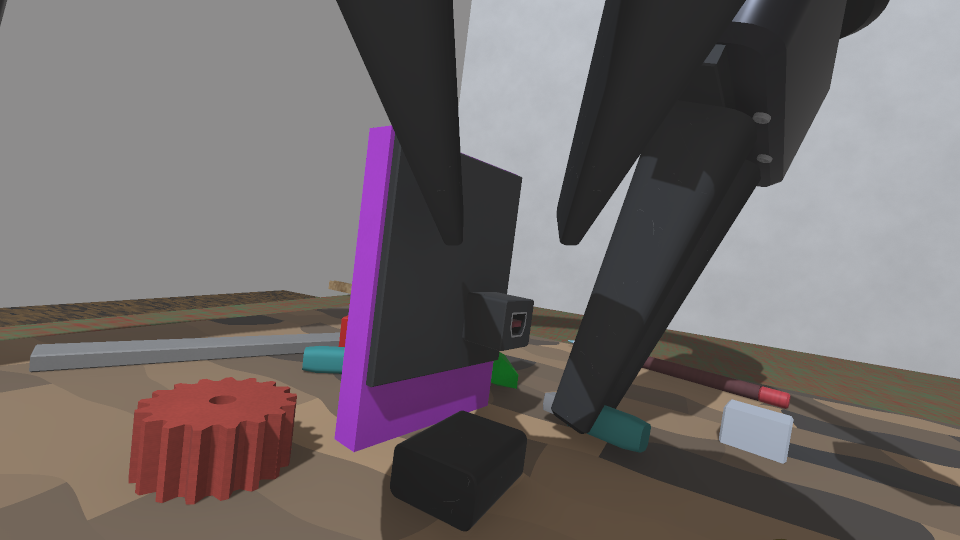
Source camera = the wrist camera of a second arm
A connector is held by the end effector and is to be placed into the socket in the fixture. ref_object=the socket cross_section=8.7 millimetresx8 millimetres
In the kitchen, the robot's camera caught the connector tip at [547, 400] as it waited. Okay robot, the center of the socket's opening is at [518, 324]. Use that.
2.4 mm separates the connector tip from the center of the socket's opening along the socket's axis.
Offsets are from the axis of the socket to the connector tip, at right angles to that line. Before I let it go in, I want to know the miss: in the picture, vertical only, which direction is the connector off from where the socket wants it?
Down

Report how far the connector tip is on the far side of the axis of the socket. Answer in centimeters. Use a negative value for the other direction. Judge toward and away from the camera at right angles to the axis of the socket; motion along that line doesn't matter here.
3.59

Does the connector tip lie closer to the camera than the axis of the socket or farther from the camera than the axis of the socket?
farther

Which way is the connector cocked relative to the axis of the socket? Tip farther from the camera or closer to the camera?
farther
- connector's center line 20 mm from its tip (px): [591, 417]
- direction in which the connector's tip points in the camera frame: [-0.75, -0.13, 0.65]
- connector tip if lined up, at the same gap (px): [523, 325]
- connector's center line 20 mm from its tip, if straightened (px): [592, 417]
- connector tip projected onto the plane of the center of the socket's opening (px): [542, 398]
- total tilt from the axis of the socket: 2°
